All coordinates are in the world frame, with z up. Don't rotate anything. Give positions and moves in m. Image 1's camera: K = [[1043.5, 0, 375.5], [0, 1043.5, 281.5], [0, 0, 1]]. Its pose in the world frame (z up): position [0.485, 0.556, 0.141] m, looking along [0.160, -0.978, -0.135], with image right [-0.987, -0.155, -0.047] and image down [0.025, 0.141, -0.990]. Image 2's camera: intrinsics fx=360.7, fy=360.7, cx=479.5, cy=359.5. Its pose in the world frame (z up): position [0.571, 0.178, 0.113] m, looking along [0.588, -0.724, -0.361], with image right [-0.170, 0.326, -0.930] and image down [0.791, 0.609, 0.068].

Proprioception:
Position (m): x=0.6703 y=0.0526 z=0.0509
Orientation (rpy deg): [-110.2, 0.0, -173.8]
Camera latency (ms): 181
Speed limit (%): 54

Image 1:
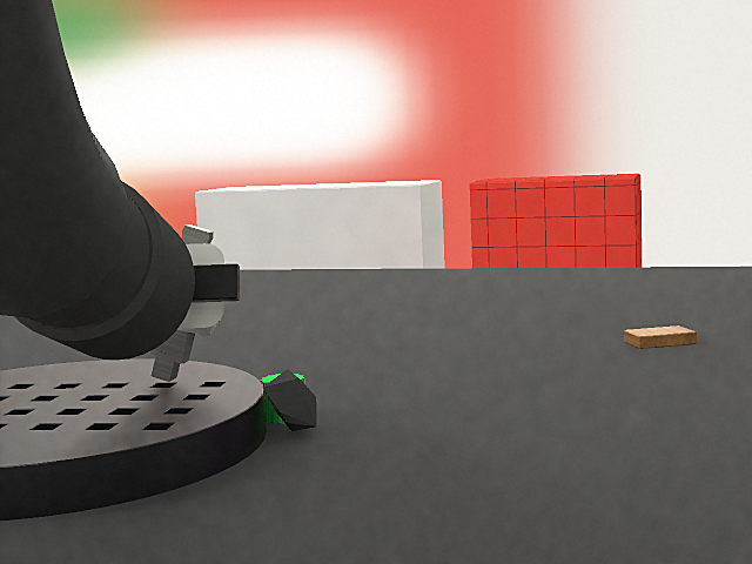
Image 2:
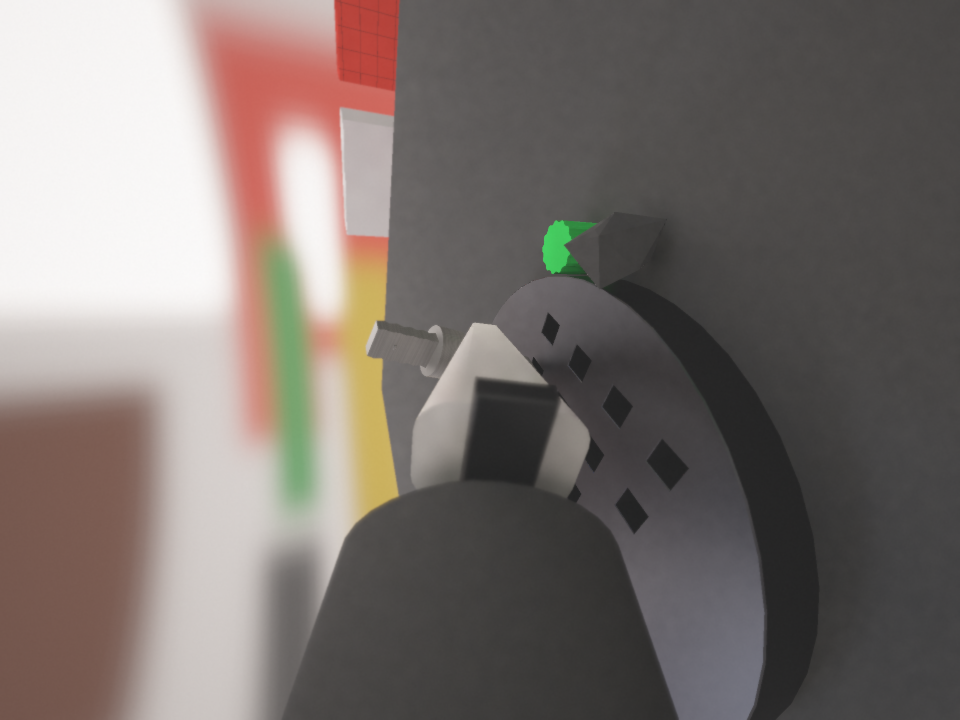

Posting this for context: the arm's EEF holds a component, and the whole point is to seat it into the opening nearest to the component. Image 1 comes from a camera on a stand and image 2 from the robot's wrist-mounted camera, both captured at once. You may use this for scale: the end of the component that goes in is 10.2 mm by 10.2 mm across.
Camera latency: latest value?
181 ms
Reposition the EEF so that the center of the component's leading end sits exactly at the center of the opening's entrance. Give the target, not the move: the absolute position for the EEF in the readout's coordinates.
x=0.6703 y=0.0542 z=0.0472
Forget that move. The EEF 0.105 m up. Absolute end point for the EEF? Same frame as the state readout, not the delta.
x=0.6703 y=0.0526 z=0.1559
